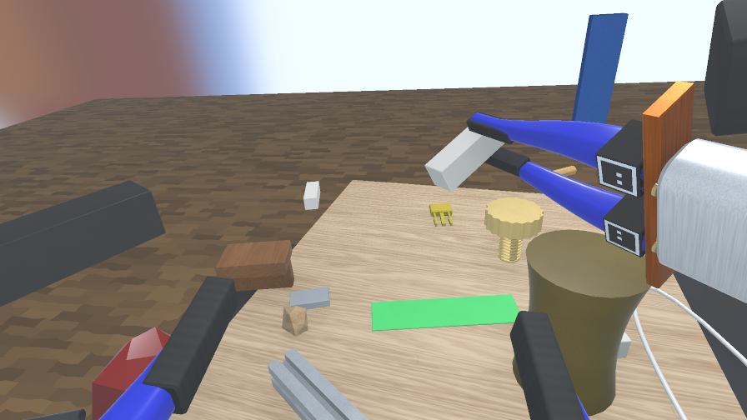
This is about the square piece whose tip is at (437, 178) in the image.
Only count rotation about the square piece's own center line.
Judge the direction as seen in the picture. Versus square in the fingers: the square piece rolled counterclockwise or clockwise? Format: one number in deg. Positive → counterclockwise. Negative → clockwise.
+3
